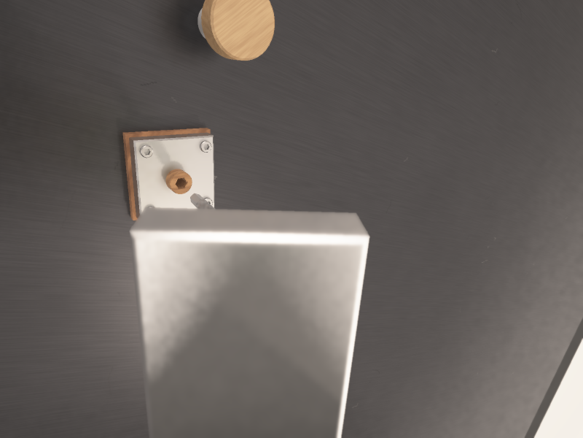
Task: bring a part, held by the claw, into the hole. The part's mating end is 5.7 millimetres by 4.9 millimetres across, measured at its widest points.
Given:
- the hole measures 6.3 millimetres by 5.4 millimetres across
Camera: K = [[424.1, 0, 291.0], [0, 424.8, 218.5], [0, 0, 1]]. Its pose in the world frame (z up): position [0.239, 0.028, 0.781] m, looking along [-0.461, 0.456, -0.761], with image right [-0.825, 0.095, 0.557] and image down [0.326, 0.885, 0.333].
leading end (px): x=194, y=198
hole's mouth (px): x=181, y=183
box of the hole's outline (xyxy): [176, 178, 186, 188]
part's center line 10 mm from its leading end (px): x=201, y=204
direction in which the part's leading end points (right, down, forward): [-0.51, -0.35, 0.78]
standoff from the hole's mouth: 14 mm
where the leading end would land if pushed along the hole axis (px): x=184, y=190
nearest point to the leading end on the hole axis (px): x=191, y=191

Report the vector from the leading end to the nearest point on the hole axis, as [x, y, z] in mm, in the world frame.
[0.9, -4.2, 0.0]

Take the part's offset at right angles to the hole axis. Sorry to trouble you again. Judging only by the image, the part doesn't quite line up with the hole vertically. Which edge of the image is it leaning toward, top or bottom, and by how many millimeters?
Bottom, 4 mm

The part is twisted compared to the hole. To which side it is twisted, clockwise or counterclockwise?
Clockwise

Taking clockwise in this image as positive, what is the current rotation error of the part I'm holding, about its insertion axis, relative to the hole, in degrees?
+23°

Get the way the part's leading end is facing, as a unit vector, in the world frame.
[-0.05, -0.01, -1.00]

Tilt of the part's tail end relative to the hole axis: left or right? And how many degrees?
left, 3°
